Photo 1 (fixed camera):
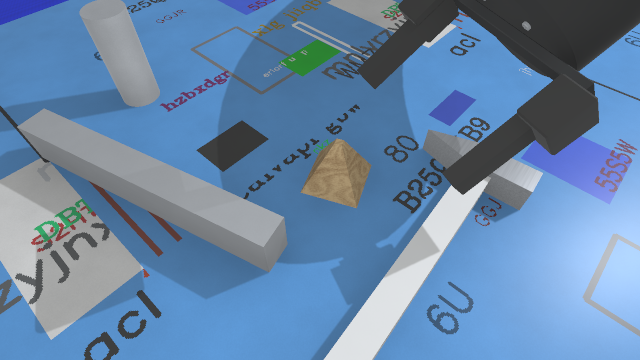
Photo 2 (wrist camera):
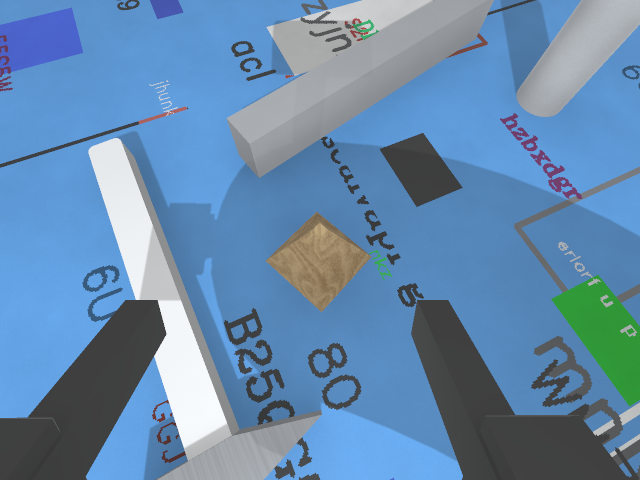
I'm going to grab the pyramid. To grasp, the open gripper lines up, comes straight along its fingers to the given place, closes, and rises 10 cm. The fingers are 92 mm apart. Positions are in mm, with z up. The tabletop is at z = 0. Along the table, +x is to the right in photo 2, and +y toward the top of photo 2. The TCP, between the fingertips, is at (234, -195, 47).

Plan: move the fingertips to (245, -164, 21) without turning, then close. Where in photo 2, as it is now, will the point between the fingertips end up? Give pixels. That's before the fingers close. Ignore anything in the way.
(318, 260)

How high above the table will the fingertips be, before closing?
21 mm

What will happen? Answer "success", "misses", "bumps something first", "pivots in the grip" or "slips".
slips

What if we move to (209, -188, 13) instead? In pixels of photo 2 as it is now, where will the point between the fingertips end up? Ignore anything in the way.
(241, 314)

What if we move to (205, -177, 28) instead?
(227, 284)

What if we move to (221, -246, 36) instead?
(246, 475)

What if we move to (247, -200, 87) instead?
(327, 313)
